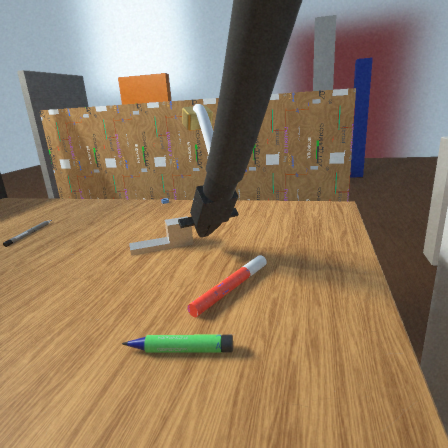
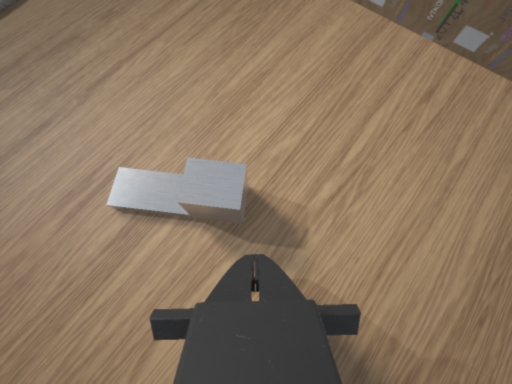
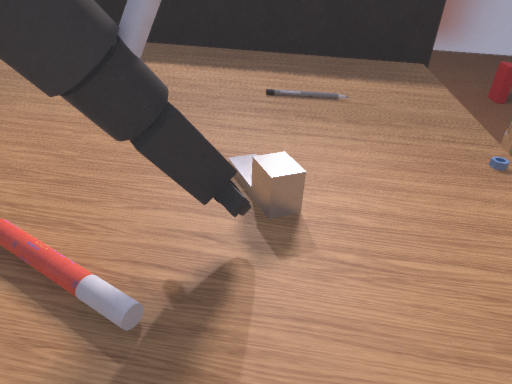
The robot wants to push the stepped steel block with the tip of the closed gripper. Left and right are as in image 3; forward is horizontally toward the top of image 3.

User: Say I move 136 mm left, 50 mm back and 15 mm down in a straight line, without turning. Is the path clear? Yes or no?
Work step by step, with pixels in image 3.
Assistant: Path of the gripper's tip: [244, 208] to [31, 264]
Height above the table: 25 mm to 9 mm
After 116 mm, a finger hits the marker at [70, 261].
Answer: No
